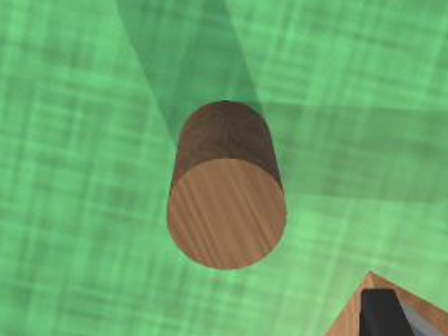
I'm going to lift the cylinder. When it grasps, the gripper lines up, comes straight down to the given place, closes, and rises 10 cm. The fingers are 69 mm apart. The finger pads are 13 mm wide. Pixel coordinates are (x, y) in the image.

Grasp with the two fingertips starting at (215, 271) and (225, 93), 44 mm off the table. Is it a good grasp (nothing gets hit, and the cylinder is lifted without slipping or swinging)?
Yes.
